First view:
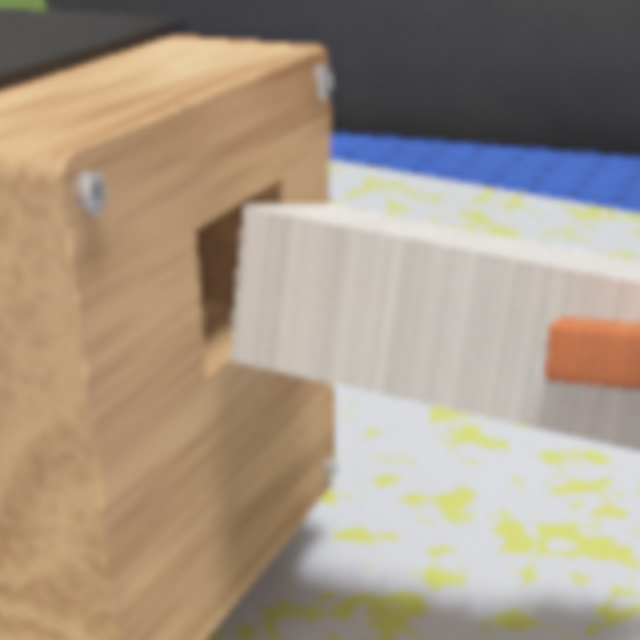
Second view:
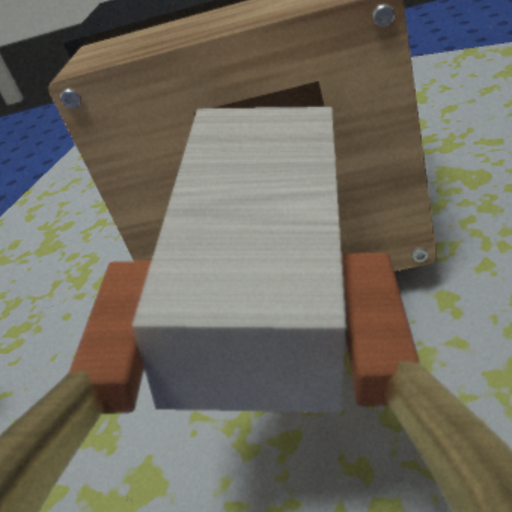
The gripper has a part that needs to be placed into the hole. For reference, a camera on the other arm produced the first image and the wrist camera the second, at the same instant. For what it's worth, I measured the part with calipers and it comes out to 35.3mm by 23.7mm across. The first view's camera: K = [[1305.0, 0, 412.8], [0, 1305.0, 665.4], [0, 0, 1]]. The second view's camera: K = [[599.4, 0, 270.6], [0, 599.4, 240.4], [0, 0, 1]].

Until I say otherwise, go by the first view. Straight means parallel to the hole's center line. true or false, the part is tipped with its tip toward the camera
false

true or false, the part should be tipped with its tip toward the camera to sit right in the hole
true

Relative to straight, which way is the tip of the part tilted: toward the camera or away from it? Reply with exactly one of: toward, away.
away

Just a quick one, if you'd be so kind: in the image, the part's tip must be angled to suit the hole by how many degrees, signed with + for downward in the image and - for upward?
+4.6°

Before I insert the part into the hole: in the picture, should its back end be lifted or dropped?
Lifted

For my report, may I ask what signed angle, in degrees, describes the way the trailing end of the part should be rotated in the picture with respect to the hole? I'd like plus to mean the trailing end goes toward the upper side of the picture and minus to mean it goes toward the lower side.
+4.6°

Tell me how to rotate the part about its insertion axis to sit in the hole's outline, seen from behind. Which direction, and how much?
Counterclockwise, 12.7 degrees
